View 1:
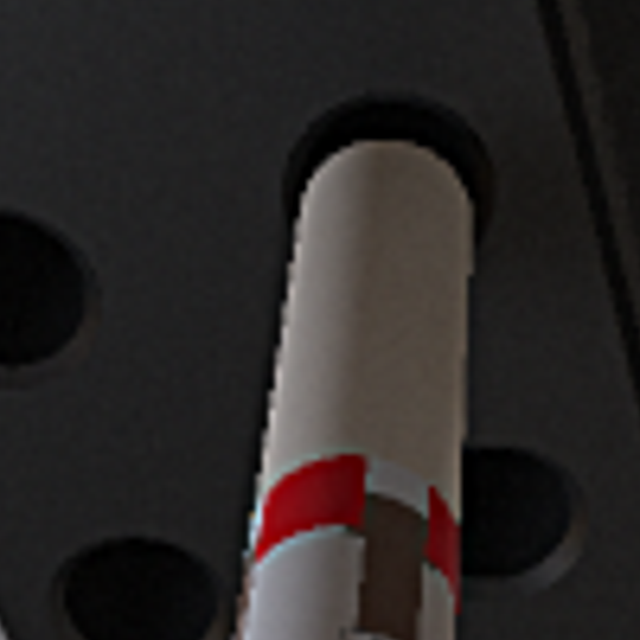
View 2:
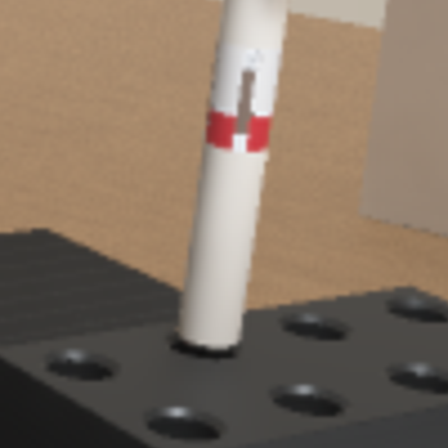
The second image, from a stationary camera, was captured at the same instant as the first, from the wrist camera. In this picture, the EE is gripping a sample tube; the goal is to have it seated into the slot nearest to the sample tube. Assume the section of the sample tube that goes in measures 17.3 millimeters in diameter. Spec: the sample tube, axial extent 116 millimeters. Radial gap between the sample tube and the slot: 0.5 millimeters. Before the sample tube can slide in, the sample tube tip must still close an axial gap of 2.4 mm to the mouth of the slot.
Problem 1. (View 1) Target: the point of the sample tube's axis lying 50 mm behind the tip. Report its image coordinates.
[359, 492]

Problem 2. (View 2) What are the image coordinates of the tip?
[207, 337]

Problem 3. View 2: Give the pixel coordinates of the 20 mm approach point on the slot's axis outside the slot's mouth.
[210, 277]

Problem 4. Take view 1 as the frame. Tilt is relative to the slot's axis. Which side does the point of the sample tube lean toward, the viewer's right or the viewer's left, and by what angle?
The viewer's right, 3.2°

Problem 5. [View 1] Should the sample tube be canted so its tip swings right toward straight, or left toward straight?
Left

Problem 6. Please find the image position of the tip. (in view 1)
[386, 214]

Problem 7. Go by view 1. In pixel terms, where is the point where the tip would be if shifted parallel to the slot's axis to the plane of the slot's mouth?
[385, 203]

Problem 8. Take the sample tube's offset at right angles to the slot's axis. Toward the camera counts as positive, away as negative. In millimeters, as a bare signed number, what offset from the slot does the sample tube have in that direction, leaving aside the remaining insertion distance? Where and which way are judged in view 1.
-1.1

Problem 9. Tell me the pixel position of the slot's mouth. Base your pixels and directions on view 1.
[389, 193]

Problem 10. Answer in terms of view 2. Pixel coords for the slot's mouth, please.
[202, 345]

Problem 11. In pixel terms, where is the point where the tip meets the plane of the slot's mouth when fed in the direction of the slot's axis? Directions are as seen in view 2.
[207, 345]

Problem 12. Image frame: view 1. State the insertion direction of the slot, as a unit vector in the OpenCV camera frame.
[0.01, -0.68, 0.74]

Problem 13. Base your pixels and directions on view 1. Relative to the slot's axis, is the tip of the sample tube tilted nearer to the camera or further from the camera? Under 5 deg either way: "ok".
ok

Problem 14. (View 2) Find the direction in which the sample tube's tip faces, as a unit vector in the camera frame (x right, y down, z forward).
[-0.10, 0.96, 0.25]

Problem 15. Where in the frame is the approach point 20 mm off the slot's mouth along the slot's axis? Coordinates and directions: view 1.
[391, 292]
